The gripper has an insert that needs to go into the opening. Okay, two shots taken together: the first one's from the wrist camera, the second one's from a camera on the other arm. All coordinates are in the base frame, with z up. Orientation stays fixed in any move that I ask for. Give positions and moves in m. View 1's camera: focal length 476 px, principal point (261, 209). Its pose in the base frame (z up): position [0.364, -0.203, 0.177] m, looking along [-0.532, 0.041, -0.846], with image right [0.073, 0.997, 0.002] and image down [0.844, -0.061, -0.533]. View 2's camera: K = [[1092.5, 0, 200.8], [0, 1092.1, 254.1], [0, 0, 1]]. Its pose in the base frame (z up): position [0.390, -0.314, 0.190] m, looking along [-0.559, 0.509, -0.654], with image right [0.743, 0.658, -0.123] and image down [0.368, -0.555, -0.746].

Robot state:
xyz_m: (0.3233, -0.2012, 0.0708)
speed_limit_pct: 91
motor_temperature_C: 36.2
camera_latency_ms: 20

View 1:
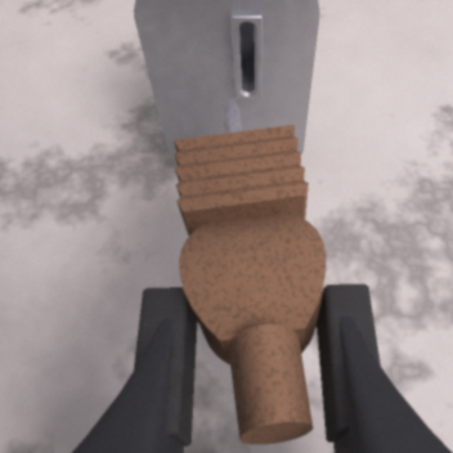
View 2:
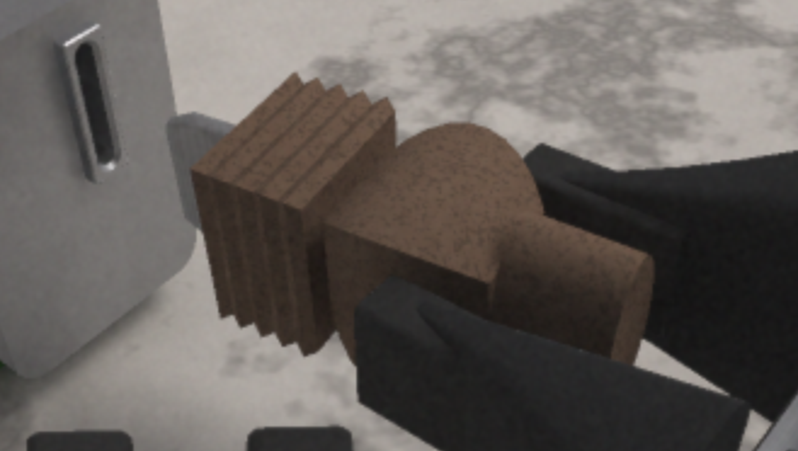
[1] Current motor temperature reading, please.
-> 36.2 C
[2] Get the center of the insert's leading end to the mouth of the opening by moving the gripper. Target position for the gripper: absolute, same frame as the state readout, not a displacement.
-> (0.2948, -0.1952, 0.0710)
